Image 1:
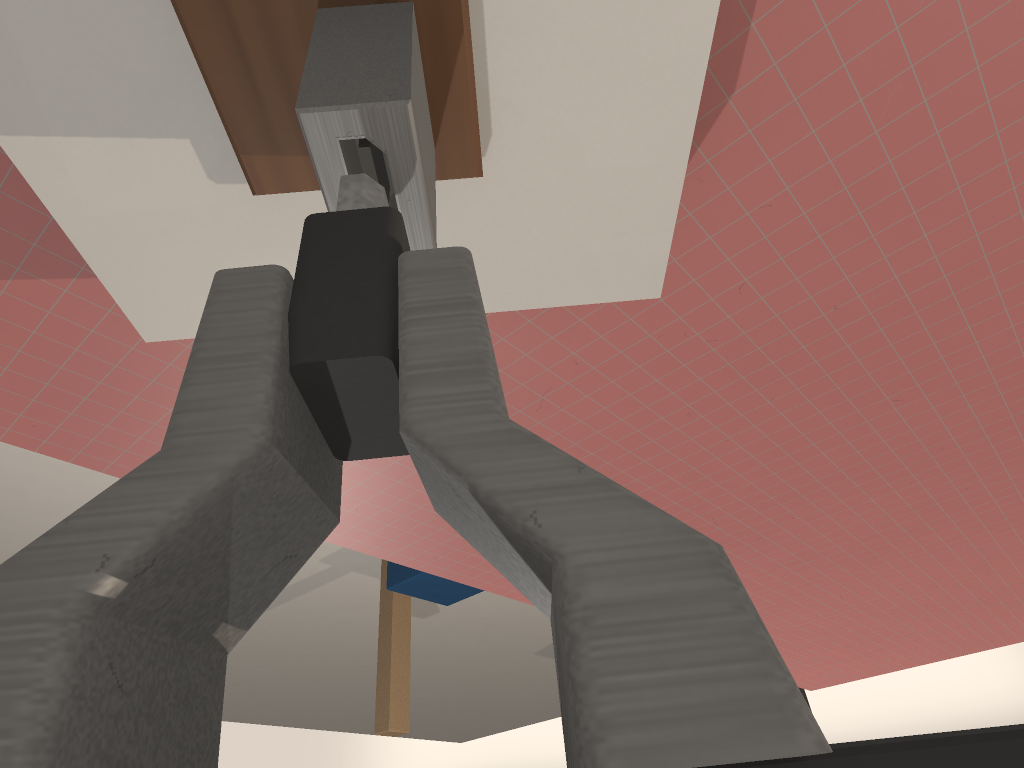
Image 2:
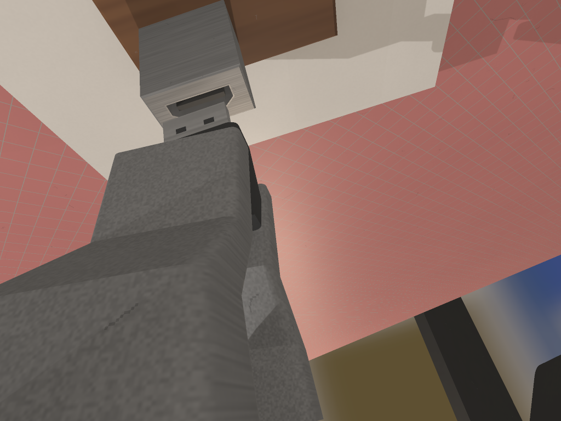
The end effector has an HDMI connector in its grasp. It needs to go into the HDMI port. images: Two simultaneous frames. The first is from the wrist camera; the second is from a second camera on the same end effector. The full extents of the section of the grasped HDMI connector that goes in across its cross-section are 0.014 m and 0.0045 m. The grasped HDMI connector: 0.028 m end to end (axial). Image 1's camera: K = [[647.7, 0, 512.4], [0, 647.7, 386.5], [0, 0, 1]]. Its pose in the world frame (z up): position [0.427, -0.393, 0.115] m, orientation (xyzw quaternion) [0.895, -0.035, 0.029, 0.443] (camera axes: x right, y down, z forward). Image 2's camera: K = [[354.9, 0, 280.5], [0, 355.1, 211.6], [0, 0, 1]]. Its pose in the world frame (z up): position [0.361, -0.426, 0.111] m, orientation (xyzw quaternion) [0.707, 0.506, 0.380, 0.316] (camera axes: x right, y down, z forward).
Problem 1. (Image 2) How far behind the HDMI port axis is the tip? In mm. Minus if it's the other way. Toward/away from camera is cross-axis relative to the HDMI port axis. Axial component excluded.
+0.4
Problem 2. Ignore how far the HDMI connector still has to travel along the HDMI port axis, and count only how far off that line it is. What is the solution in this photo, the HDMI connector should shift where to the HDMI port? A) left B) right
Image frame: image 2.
B
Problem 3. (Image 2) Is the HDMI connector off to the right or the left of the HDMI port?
It's off to the left.
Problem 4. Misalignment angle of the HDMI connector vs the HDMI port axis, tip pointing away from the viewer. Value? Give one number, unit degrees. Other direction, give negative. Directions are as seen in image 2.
0
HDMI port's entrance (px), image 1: [373, 191]
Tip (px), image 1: [374, 222]
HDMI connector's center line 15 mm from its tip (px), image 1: [368, 311]
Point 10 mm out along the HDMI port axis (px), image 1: [369, 245]
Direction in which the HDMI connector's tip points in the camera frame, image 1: [-0.08, -0.79, 0.61]
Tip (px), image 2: [197, 118]
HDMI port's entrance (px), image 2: [201, 103]
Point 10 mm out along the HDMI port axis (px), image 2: [206, 136]
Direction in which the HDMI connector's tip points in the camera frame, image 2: [-0.22, -0.83, 0.51]
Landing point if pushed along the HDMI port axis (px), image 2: [195, 105]
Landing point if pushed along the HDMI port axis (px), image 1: [376, 201]
